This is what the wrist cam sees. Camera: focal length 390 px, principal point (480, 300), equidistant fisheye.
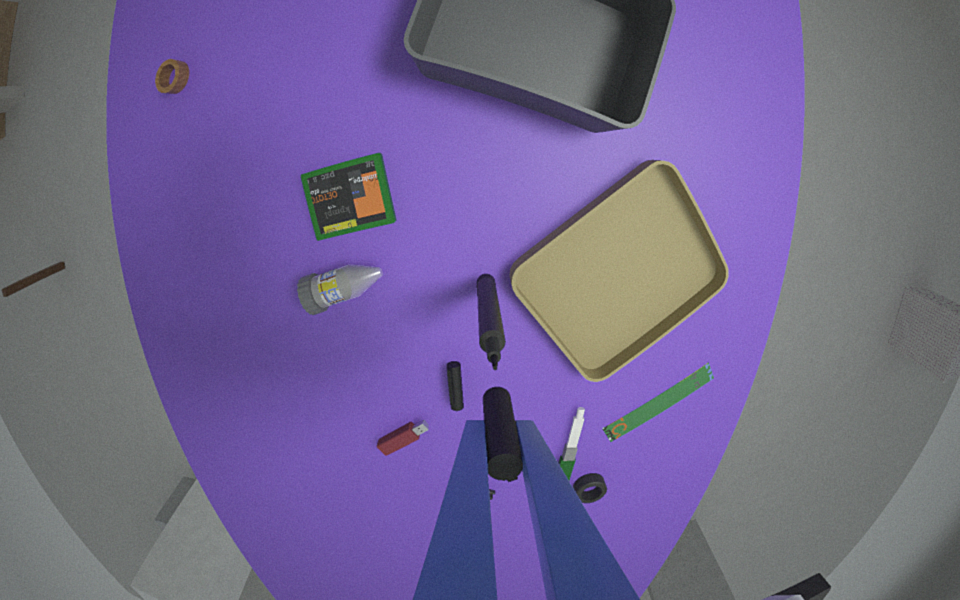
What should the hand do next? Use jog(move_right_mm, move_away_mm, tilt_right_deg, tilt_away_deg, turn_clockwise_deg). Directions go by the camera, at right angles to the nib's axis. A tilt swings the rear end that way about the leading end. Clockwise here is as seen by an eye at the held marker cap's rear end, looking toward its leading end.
jog(0.7, -1.5, -1, 4, 0)

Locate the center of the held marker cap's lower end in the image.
(496, 398)

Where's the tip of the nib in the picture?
(495, 368)

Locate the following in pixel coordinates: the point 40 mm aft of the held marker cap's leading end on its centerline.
(504, 464)

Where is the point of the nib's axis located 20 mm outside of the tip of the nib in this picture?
(497, 394)

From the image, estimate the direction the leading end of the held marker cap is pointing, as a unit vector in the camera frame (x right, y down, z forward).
[-0.02, -0.29, 0.96]

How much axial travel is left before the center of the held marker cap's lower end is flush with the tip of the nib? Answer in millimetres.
21 mm

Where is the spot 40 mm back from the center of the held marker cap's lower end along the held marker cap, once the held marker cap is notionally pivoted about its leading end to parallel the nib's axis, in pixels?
(503, 470)

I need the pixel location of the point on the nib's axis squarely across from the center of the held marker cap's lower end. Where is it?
(498, 395)

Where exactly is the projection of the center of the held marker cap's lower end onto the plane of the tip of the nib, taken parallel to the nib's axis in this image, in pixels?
(493, 371)

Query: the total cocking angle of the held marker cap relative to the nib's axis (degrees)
4°
